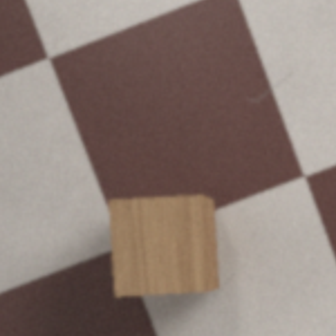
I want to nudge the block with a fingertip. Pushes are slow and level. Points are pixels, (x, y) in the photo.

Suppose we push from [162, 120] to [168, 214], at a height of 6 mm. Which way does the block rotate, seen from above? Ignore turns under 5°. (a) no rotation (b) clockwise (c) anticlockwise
a
